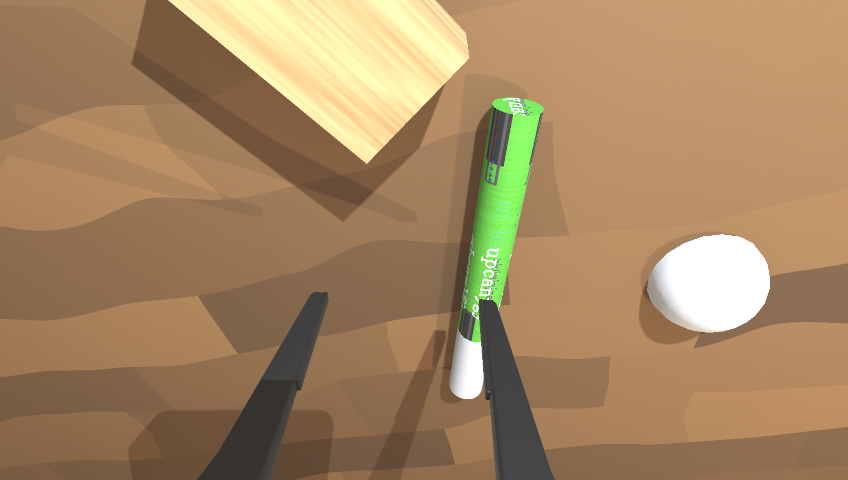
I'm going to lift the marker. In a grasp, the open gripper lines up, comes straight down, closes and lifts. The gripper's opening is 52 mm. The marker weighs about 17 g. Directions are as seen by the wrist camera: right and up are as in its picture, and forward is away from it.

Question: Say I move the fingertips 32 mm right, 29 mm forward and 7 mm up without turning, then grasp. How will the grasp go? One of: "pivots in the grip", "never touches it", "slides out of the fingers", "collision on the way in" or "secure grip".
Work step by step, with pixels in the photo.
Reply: Open fingertips: [420, 271] and [548, 277]
Their height above the table: 5 mm
Way in: clear.
The fingers overlap it by 11 mm from their tips.
Width at the pads: 15 mm
Once gripped, the pads press on it head-on.
Weight: about 17 g
Center of mass: [485, 277], 1 mm horizontally from the middle of where it's gripped
The pads can hold that.
Answer: secure grip

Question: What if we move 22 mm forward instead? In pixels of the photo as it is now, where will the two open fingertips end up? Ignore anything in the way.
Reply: [340, 289] and [472, 295]

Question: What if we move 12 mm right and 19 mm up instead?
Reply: [361, 241] and [512, 247]

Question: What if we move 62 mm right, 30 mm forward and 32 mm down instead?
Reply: [494, 364] and [622, 370]

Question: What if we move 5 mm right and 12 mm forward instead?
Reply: [347, 292] and [487, 298]

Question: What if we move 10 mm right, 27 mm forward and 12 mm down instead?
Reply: [366, 317] and [494, 322]

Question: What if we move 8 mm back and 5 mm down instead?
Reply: [323, 315] and [481, 322]

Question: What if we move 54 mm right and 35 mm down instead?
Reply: [483, 397] and [635, 404]

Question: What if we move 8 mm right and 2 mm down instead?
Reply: [351, 300] and [501, 307]
